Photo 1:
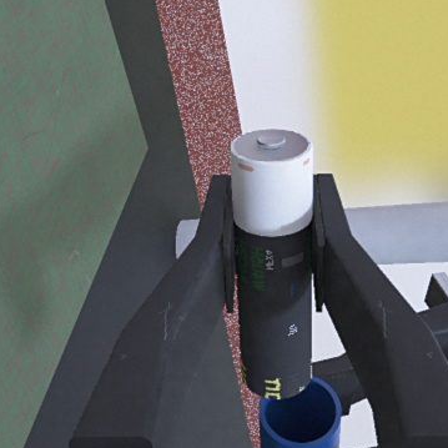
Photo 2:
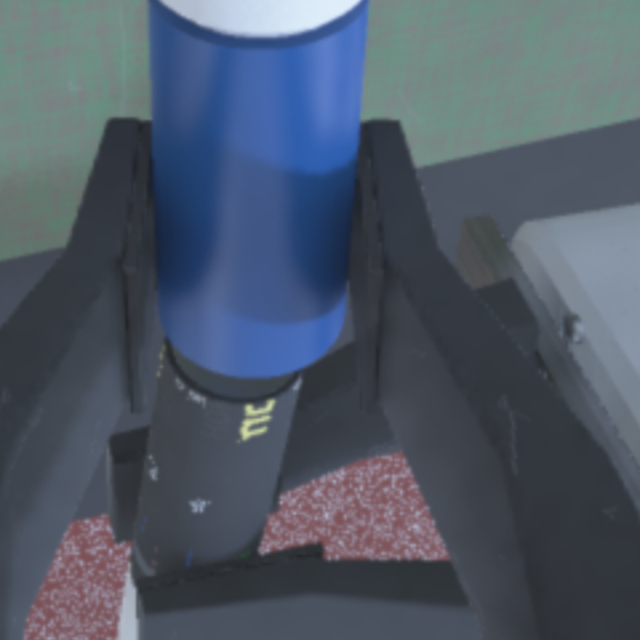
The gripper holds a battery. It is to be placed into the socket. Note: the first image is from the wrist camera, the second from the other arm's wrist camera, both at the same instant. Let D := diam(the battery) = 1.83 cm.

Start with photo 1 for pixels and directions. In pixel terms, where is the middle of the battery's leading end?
(276,372)

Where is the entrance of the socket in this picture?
(299,408)

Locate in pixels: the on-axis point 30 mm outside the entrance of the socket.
(300,330)

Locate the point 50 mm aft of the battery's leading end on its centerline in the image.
(272,203)

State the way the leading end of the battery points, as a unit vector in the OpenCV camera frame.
[0.03, 0.93, 0.37]

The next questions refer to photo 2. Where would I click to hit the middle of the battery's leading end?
(235,346)

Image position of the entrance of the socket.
(251,303)

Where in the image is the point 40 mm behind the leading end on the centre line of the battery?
(196,538)

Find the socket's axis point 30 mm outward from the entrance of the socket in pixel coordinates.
(247,462)

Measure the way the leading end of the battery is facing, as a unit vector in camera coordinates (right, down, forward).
[0.13, -0.83, -0.54]

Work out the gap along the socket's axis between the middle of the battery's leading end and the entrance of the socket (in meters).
0.0144 m

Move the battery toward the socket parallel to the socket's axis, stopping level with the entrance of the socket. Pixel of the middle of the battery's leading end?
(236,266)

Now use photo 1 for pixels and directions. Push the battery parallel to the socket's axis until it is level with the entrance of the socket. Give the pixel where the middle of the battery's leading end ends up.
(277,407)

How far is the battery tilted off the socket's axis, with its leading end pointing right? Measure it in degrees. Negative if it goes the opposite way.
1

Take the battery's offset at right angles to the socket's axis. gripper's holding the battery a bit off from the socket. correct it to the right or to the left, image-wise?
to the right

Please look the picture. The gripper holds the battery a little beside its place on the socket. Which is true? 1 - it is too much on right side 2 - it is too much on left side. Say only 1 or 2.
2

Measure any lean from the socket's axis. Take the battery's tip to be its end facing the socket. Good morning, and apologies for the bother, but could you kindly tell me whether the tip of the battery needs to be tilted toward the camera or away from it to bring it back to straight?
Away

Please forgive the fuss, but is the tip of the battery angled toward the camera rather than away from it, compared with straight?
Yes

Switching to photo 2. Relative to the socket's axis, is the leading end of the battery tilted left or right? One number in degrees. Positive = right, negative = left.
7

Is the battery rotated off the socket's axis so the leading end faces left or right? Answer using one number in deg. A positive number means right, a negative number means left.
7

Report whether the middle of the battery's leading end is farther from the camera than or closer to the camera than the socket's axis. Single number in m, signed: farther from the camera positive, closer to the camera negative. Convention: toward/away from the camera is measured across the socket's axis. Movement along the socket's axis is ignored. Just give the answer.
0.0059

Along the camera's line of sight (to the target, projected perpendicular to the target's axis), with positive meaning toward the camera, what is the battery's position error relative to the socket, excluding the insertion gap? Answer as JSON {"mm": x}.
{"mm": -5.9}
